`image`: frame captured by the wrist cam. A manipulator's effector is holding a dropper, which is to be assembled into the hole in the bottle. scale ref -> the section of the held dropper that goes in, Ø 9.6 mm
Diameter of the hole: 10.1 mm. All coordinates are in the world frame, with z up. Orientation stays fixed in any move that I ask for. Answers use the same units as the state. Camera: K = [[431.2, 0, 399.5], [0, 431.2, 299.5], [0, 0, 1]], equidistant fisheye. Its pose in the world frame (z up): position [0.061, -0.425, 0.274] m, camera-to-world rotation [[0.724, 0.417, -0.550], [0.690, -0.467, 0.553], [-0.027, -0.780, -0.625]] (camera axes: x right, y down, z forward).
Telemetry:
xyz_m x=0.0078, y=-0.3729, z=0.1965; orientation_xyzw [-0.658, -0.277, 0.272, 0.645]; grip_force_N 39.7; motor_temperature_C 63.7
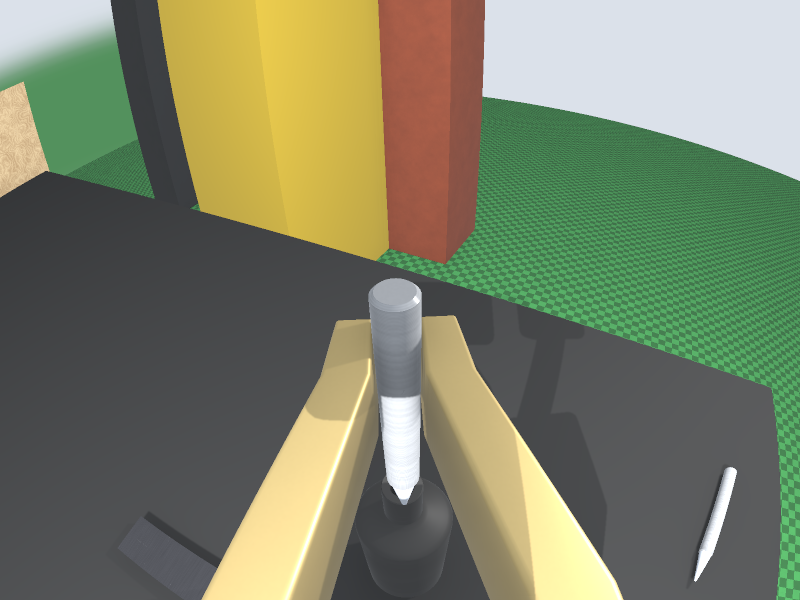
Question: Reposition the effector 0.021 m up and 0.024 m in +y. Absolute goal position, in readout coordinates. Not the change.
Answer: x=0.0078, y=-0.3489, z=0.2175
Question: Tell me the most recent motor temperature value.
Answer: 63.7 C
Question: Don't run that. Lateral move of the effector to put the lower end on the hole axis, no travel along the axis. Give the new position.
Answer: x=0.0007, y=-0.3667, z=0.1965
